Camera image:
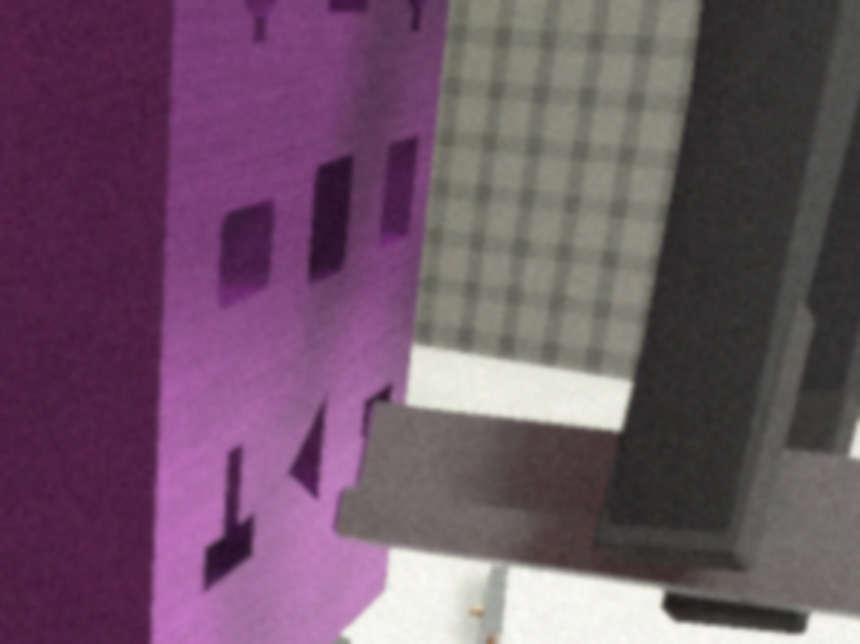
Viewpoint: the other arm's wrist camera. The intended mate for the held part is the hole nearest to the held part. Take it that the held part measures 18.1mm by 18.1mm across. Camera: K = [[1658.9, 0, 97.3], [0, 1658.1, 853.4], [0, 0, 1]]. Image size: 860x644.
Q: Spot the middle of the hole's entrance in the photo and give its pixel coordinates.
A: (231, 512)
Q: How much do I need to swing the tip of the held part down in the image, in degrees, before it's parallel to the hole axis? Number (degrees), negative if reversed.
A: -1
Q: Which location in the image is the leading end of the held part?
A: (361, 472)
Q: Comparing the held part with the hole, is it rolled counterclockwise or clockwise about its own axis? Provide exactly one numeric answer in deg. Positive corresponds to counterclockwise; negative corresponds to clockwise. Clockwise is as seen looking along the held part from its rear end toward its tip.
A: -21
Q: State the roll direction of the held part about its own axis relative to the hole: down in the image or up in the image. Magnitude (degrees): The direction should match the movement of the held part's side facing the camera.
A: Up, 21 degrees
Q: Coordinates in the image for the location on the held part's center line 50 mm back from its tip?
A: (750, 524)
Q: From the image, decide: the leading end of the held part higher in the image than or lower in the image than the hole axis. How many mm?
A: Higher, 8.1 mm
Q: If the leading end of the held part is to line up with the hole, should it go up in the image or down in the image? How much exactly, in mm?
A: Down, 8.1 mm
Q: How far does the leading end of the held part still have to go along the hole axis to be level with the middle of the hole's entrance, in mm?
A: 18.2 mm
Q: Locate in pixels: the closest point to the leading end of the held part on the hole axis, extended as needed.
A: (354, 533)
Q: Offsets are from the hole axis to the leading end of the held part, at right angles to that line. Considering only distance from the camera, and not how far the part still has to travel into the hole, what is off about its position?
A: It is too close to the camera
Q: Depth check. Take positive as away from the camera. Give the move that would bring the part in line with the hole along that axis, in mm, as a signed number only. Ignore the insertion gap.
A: +2.3
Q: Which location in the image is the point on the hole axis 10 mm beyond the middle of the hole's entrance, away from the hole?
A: (298, 523)
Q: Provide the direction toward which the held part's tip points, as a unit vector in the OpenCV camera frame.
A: [-0.89, -0.22, 0.39]
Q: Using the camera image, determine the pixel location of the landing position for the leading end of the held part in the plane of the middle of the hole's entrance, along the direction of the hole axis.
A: (236, 452)
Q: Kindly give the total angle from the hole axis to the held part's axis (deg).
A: 1 degree
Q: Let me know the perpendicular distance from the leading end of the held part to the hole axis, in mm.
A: 8.4 mm
